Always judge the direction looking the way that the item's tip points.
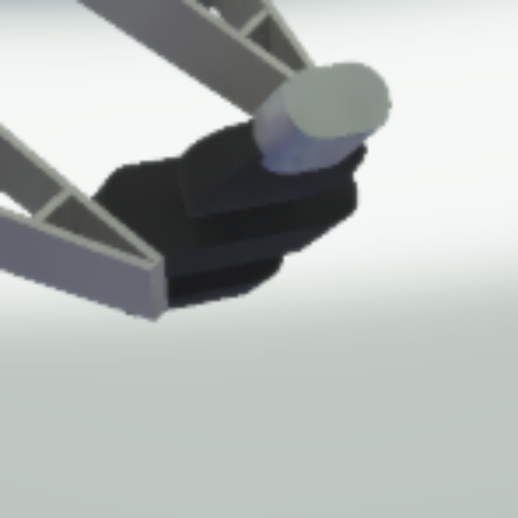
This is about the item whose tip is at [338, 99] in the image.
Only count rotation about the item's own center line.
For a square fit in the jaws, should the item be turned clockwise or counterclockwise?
Clockwise
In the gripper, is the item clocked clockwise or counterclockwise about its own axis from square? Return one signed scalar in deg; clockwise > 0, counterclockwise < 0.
-32
